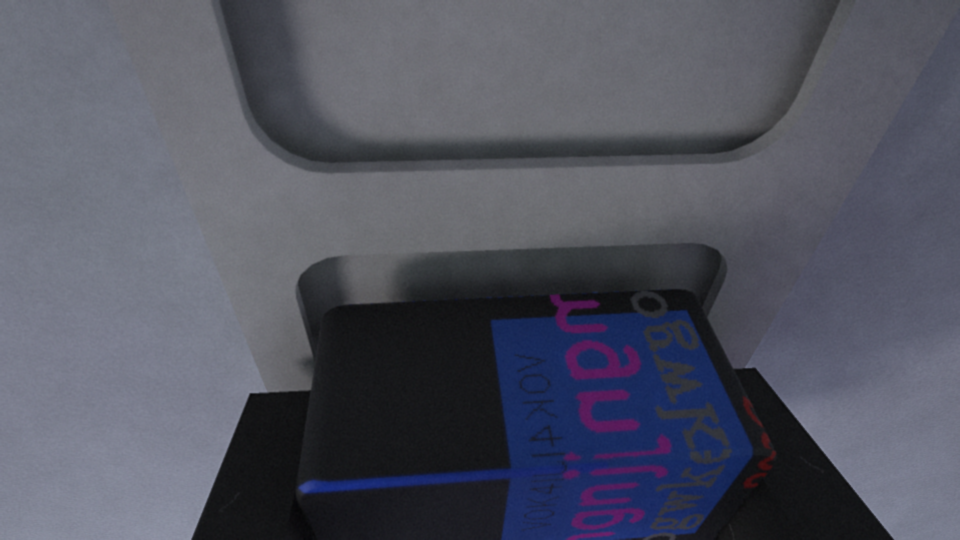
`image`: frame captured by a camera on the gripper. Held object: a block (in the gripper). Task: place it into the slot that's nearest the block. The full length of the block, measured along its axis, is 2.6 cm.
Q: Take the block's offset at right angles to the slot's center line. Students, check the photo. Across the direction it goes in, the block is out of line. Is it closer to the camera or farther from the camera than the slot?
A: Farther

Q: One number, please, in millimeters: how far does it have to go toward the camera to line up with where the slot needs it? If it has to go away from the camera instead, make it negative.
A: +2.8 mm

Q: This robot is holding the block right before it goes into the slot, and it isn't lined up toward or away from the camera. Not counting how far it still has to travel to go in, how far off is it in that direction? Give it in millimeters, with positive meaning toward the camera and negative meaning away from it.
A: -2.8 mm

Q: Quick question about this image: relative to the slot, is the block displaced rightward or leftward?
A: It's displaced leftward.

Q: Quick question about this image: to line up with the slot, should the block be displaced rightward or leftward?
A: It should be displaced rightward.
